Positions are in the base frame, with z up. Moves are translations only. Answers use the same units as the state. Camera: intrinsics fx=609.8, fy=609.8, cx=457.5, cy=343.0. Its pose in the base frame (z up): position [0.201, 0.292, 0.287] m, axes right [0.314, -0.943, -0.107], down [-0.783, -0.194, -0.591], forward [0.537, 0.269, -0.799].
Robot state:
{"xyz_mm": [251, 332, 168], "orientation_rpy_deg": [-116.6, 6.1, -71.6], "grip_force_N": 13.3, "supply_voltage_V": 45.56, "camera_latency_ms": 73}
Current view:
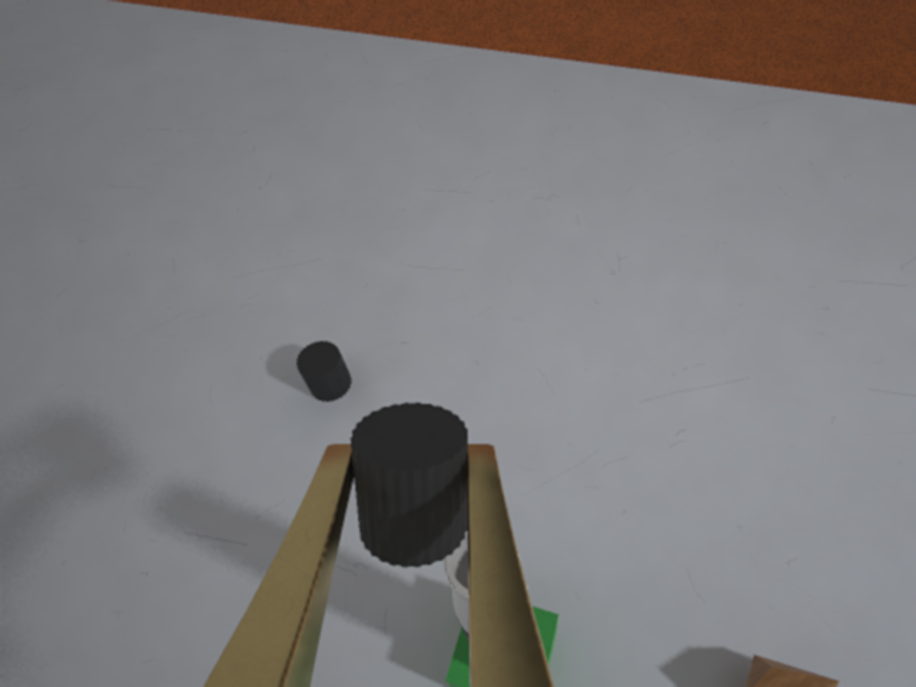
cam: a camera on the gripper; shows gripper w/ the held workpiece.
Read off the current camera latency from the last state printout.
73 ms
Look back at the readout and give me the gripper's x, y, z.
[251, 332, 168]
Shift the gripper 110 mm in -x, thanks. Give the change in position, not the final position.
[-110, 0, 0]
